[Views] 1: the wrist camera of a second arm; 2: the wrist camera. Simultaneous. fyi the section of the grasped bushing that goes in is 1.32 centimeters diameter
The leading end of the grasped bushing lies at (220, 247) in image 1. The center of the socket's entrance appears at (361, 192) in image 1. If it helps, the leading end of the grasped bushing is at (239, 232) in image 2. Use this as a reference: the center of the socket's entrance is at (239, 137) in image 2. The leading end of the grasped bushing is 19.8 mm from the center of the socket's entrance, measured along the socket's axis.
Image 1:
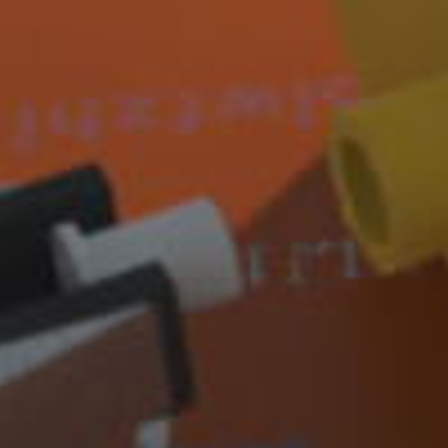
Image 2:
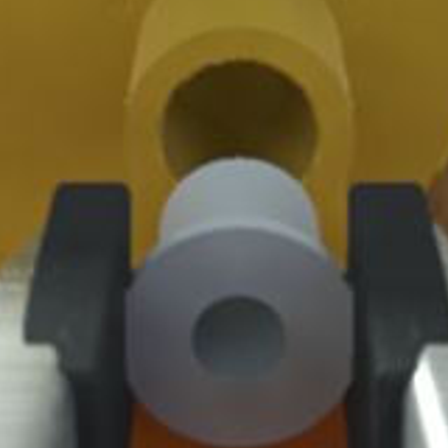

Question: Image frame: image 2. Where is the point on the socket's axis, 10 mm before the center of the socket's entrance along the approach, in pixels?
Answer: (239, 178)

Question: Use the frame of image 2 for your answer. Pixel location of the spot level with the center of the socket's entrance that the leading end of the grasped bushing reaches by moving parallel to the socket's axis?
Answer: (239, 145)

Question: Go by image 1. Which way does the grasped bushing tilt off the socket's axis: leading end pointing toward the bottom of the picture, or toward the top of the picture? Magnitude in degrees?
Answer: Down, 0.1°

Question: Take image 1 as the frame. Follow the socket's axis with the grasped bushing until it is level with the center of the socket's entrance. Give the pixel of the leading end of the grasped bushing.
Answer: (361, 197)

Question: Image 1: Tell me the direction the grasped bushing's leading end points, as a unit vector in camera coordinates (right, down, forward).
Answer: [0.90, -0.33, 0.28]

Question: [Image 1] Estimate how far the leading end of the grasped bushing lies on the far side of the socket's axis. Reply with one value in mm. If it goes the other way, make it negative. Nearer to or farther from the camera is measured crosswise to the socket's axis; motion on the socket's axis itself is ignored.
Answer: 1

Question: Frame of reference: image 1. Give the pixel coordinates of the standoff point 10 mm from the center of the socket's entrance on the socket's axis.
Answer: (290, 217)

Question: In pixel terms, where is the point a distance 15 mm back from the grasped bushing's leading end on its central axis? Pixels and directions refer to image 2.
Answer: (239, 314)

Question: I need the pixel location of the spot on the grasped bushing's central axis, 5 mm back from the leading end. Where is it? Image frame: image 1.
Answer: (183, 260)

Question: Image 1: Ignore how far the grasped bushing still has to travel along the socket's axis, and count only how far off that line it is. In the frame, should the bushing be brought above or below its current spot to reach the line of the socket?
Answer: Above

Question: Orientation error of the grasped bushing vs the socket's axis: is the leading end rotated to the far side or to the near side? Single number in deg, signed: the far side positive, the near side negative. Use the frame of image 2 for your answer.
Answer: 0.1
